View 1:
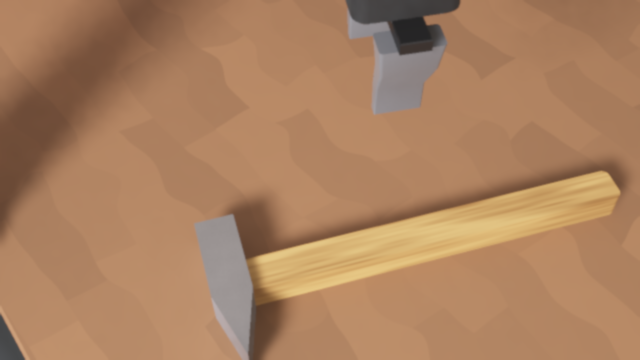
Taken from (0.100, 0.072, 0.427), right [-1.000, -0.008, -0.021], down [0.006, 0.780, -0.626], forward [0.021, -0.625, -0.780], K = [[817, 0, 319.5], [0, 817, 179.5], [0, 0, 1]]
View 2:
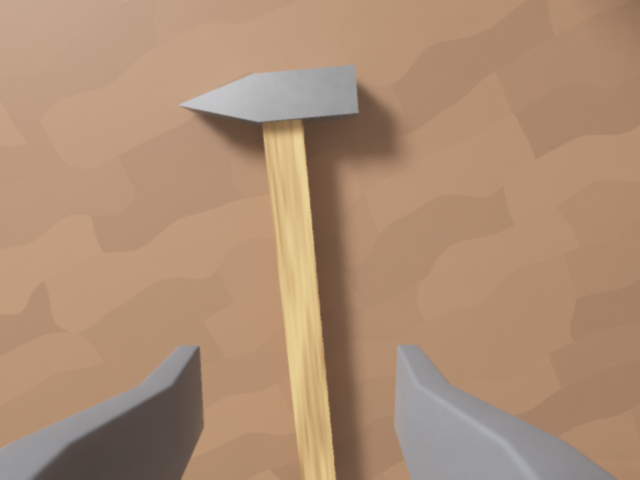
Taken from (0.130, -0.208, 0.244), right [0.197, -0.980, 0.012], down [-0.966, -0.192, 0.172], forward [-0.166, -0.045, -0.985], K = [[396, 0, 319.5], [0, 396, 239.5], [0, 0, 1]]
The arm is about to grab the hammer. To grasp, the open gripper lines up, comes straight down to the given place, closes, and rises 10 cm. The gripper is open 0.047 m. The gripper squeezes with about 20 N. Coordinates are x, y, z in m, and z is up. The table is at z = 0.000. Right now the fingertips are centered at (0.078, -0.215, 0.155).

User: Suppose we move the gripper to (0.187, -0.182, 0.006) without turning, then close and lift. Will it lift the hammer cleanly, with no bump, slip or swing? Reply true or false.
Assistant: false
